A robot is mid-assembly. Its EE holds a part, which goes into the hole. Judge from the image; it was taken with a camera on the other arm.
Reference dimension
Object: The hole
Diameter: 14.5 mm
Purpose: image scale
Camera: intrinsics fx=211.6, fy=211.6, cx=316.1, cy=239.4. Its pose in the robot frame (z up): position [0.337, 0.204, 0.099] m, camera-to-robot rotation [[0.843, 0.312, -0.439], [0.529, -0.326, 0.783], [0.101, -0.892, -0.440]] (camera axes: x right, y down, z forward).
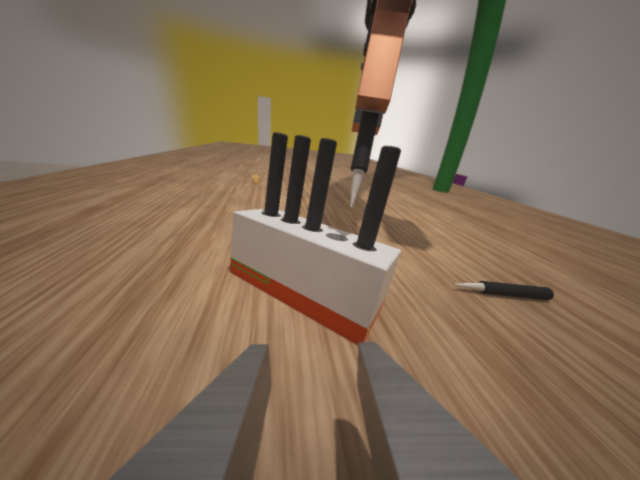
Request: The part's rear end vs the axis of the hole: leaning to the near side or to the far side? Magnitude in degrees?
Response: Far side, 21 degrees
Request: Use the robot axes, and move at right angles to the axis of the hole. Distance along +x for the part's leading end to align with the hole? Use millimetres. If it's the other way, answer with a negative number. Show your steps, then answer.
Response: Move right ≈ -4.3 mm, along [0.93, 0.36, -0.05]
Move to the far side ≈ -0.1 mm, along [-0.36, 0.92, -0.14]
x: -4.3 × 0.93 + -0.1 × -0.36 = -4.0 mm
Answer: -4.0
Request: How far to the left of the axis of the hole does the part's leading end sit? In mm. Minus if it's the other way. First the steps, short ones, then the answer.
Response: Tip at (351, 206), hole at (336, 237)
Gap along the axis ≈ 20.2 mm
Pushed straight in, it lands at (343, 238)
Its miss has a component of 6.9 px right
Scale that way ≈ 1.62 px/mm
Offset = 6.9 / 1.62 = 4.3 mm
Answer: -4.3
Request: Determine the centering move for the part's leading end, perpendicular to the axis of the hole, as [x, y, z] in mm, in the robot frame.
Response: [-3.9, -1.6, 0.2]
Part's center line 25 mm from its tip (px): (359, 165)
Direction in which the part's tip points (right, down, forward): [-0.21, 0.98, -0.05]
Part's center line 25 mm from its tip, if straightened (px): (361, 162)
